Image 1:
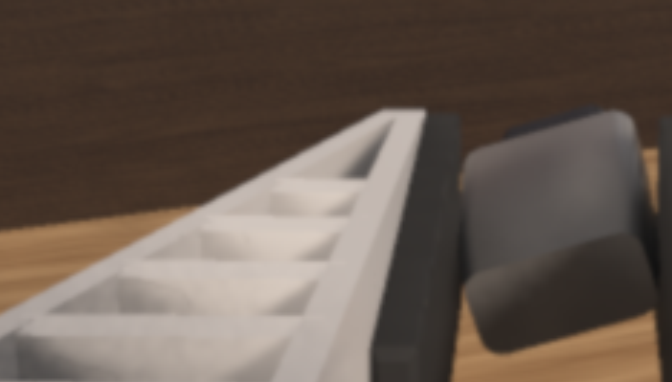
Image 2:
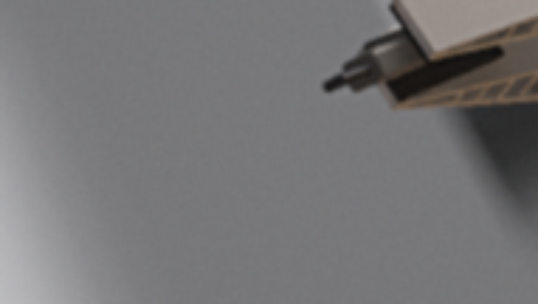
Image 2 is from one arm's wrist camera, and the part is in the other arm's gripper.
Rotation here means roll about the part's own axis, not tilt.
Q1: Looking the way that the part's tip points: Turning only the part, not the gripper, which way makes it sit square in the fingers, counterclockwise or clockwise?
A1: clockwise
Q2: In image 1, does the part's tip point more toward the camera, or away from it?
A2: away
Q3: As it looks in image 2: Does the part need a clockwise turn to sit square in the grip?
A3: no
